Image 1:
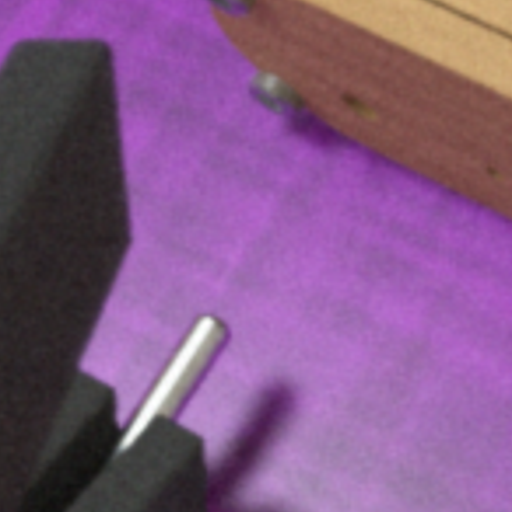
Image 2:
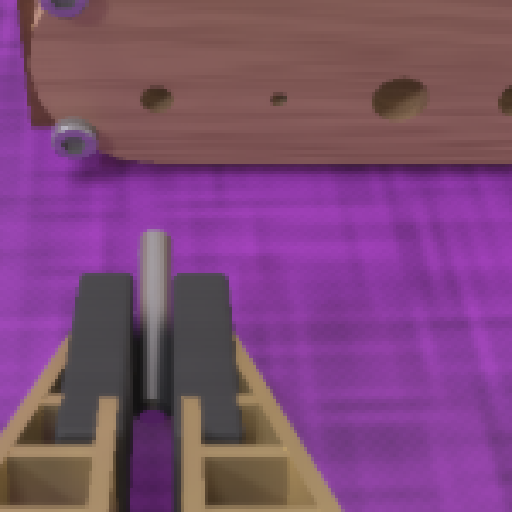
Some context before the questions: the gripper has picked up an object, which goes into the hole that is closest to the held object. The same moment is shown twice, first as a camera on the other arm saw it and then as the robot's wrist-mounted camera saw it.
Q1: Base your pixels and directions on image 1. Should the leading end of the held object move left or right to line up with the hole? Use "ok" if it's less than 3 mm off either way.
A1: ok
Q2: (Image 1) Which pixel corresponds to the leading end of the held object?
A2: (217, 320)
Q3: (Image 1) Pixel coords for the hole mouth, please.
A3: (358, 107)
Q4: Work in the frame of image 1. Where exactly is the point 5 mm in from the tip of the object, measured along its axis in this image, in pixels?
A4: (189, 363)
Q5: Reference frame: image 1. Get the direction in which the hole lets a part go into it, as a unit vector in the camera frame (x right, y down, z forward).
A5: [0.47, -0.76, 0.44]
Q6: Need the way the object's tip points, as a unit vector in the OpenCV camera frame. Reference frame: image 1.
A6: [0.47, -0.76, 0.44]
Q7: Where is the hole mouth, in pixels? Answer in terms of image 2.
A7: (157, 99)
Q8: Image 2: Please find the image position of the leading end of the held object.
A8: (155, 238)
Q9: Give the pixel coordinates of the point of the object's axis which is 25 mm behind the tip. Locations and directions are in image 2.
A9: (152, 407)
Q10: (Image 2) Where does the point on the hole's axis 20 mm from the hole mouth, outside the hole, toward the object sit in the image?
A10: (155, 200)
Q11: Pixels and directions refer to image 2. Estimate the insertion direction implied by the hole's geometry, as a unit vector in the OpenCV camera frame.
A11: [0.00, -0.68, 0.73]
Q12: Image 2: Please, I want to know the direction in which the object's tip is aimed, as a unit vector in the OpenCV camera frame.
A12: [0.00, -0.68, 0.73]
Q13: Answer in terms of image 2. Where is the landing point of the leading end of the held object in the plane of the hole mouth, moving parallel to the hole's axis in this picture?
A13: (157, 99)
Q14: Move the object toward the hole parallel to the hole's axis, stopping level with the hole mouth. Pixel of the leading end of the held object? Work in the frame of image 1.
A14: (358, 107)
